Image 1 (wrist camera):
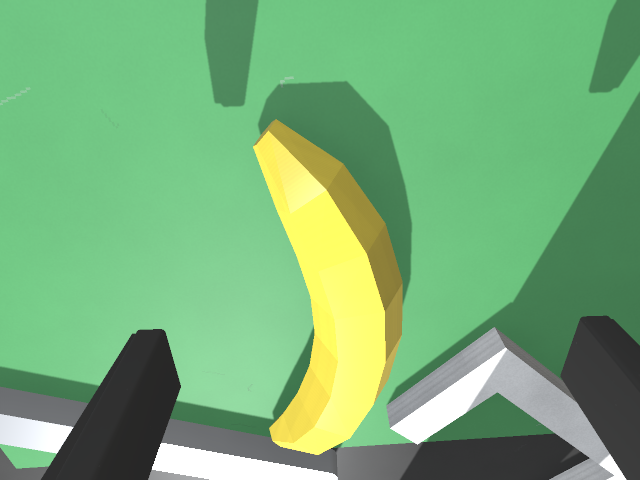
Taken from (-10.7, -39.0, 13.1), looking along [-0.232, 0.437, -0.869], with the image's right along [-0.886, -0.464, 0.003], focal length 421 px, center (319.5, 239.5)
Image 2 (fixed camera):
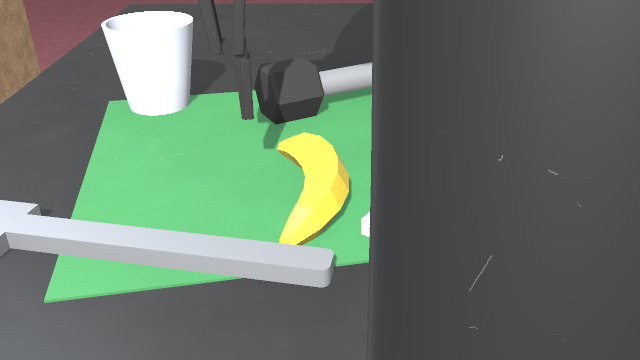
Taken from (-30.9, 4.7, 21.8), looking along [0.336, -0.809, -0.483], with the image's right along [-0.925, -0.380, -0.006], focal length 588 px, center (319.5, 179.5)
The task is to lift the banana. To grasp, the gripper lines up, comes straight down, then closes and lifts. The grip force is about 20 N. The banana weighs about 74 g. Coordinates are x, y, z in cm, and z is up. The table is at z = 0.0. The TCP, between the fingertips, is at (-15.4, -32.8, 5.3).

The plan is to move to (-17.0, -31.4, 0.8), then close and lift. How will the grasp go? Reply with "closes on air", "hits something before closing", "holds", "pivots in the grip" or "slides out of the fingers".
holds

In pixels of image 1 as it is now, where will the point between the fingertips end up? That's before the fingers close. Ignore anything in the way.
(373, 303)

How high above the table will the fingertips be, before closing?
0.8 cm

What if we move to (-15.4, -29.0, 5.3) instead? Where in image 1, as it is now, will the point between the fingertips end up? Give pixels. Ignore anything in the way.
(302, 438)

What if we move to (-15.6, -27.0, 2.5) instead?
(285, 400)

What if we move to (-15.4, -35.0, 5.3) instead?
(417, 289)

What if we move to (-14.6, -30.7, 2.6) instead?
(305, 325)

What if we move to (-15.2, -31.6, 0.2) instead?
(332, 269)

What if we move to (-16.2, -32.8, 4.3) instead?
(388, 334)

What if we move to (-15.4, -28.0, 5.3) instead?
(288, 456)
